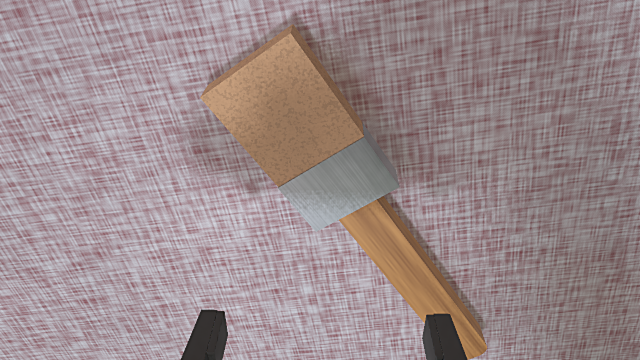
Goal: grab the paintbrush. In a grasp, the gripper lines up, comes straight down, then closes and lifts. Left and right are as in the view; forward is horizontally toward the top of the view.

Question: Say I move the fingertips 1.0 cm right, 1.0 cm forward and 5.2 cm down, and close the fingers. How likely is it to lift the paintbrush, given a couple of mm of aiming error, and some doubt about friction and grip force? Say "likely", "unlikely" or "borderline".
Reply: likely

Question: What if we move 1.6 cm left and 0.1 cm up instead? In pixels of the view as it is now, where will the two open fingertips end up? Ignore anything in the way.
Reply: (176, 325) and (374, 328)

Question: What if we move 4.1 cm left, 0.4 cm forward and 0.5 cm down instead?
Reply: (105, 300) and (298, 303)

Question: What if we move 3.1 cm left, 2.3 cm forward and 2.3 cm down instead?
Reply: (142, 224) and (329, 226)

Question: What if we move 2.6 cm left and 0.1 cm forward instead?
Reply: (149, 319) and (345, 323)

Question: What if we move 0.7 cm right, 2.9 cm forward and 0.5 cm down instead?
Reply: (243, 246) and (456, 249)

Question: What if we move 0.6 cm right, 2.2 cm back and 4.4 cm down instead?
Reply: (265, 276) and (415, 279)

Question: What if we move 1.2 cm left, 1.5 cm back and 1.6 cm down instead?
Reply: (207, 317) and (380, 320)
